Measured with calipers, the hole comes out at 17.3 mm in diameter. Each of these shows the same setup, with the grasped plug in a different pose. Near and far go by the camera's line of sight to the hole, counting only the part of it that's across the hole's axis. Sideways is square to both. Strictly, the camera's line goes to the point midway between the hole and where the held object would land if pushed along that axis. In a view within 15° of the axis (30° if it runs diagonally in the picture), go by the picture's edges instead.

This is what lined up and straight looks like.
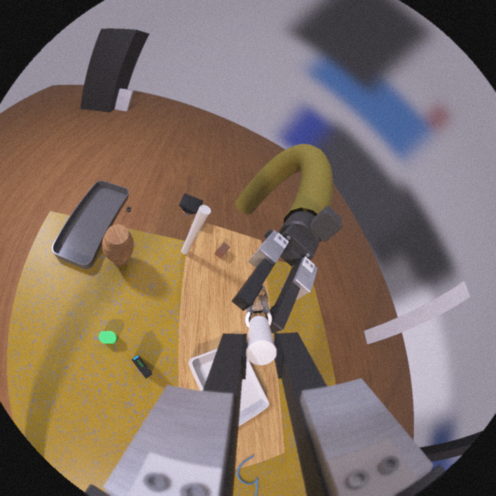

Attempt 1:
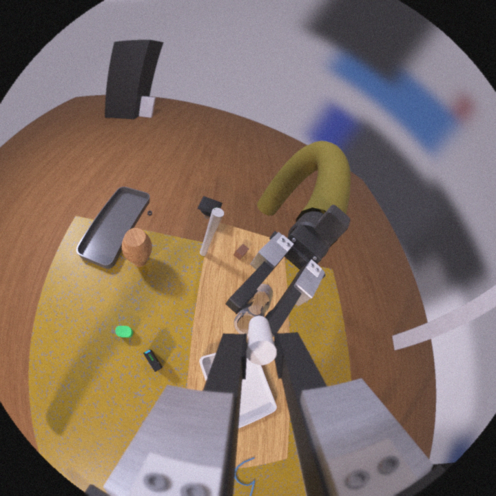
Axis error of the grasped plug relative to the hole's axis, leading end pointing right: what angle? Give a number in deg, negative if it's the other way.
-10

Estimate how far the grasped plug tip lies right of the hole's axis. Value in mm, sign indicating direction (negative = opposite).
9.0

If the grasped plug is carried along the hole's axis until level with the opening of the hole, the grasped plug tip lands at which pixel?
[260, 322]

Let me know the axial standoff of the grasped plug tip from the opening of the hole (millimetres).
5.9

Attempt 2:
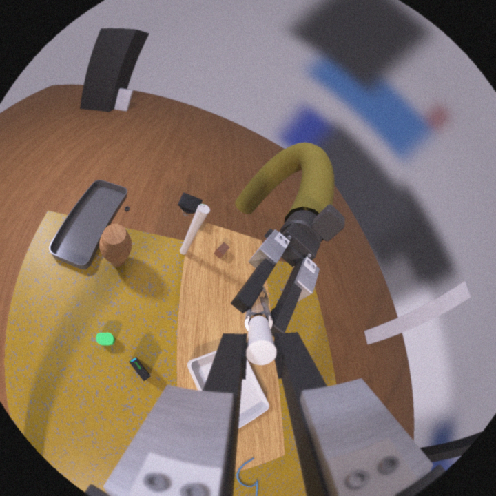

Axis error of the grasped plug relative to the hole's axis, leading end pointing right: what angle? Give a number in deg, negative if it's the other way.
0

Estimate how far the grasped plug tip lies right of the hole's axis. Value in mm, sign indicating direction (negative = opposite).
0.0

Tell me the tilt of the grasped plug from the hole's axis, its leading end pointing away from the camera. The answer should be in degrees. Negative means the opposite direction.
0

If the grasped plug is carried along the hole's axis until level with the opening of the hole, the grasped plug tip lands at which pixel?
[258, 323]

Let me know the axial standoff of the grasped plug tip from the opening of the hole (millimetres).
3.3
